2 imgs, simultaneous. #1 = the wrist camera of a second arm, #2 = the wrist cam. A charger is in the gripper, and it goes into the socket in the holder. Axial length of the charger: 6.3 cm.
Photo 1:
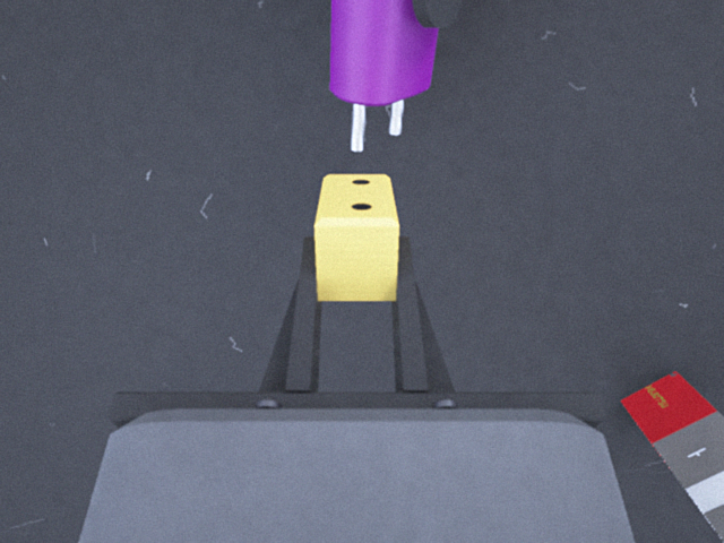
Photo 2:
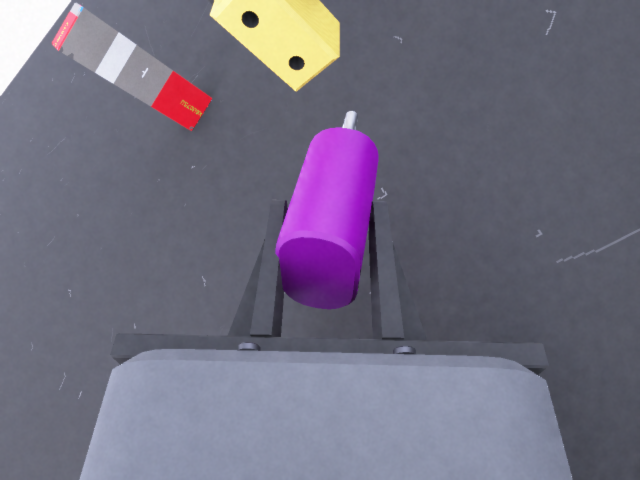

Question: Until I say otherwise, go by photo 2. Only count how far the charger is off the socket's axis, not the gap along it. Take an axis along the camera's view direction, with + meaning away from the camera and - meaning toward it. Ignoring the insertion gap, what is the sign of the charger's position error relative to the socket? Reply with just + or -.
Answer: +

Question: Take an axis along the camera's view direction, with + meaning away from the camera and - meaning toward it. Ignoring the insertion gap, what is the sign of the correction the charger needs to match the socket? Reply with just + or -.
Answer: -

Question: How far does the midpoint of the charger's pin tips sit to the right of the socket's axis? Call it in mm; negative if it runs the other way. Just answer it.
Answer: 26.8

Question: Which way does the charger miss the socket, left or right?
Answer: right

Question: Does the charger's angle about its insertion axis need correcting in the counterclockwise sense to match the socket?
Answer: Yes.

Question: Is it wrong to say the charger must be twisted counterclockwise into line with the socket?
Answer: No

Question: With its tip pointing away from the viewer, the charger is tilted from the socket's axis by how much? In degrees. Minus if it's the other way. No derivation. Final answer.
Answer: 5

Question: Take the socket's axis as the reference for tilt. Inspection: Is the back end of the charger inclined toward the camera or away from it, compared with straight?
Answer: The back end is inclined 5° toward the camera.

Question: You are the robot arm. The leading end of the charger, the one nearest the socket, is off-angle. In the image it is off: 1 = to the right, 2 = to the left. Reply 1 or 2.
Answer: 1

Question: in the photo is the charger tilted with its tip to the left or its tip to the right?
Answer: right
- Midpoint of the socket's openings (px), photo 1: (361, 193)
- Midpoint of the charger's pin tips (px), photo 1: (376, 141)
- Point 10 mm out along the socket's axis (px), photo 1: (361, 155)
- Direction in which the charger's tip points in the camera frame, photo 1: [-0.05, 0.78, 0.63]
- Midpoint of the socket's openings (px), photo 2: (274, 42)
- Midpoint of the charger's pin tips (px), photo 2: (350, 138)
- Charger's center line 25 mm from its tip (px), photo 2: (339, 184)
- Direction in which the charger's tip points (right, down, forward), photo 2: [0.20, -0.74, 0.64]
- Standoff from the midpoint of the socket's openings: 3.2 mm
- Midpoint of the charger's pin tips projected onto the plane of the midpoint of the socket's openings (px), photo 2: (350, 132)
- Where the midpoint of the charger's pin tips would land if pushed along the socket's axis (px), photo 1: (376, 150)
